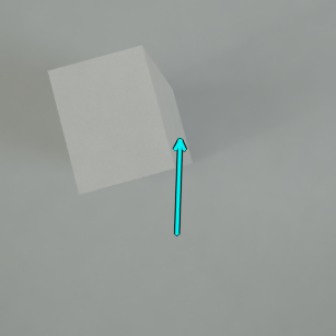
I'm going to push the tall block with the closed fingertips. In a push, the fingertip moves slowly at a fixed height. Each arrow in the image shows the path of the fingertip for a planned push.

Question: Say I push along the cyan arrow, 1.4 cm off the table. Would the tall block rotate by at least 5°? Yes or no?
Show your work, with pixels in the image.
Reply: The push goes from (176, 233) to (180, 140).
In the image, it goes mostly up.
The center of mass is at (137, 128). Projected to the push's height, it's at (150, 132).
The push's line passes right of the center of mass.
Pushing up, right of the center of mass, turns it counterclockwise.
Answer: Yes
